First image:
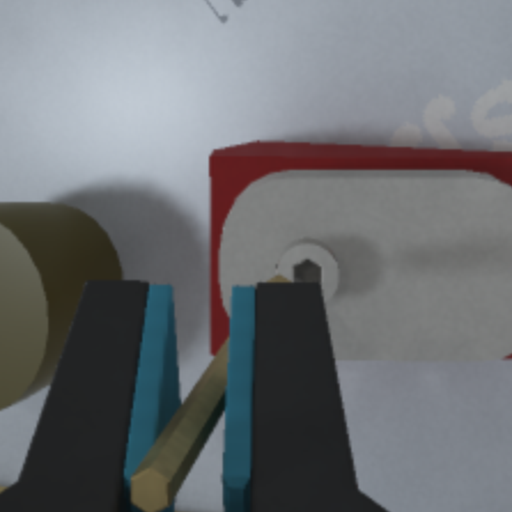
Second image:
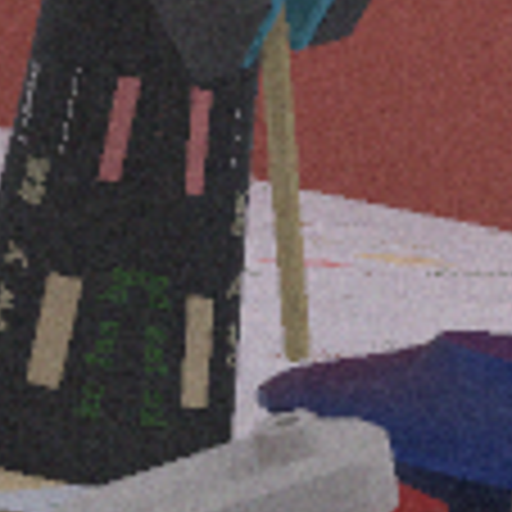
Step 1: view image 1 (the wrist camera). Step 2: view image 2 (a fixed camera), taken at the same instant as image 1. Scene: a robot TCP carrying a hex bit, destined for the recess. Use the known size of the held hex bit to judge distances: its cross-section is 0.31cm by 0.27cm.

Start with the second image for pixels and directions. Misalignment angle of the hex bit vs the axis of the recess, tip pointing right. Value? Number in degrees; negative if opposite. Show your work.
Tip at (298, 359)
30 mm back along its center line: (277, 91)
If it were straight, that would be at (245, 99)
The difference has a component of 32.7 px right
At about 8.99 px/mm, that's 32.7 / 8.99 = 3.6 mm
Its tail end leans asin(3.6 / 30) = 7° that way, so its tip points left
Answer: -7

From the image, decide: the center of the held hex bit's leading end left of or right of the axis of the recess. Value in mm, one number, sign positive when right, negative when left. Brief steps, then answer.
Tip at (298, 359), recess at (283, 422)
Gap along the axis ≈ 6.5 mm
Pushed straight in, it lands at (309, 413)
Its miss has a component of 27.0 px right
Scale that way ≈ 8.62 px/mm
Offset = 27.0 / 8.62 = 3.1 mm
Answer: 3.1

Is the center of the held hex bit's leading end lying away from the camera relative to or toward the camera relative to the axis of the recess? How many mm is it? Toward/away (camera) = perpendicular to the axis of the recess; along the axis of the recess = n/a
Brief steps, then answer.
Tip at (298, 359), recess at (283, 422)
Gap along the axis ≈ 6.5 mm
Pushed straight in, it lands at (309, 413)
Its miss has a component of 3.1 px away from the camera
Scale that way ≈ 2.44 px/mm
Offset = 3.1 / 2.44 = 1.3 mm
Answer: Away, 1.3 mm

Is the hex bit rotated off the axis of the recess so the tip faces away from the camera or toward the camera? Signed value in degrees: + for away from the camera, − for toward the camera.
-3

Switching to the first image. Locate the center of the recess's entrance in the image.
(308, 275)

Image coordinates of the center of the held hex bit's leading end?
(279, 287)

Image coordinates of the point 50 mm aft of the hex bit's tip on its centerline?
(188, 431)

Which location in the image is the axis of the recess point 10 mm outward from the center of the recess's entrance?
(309, 294)

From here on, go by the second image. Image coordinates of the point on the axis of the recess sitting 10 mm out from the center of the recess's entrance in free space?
(266, 338)

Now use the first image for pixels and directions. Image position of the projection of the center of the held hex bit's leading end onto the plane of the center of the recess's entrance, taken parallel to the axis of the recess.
(280, 275)
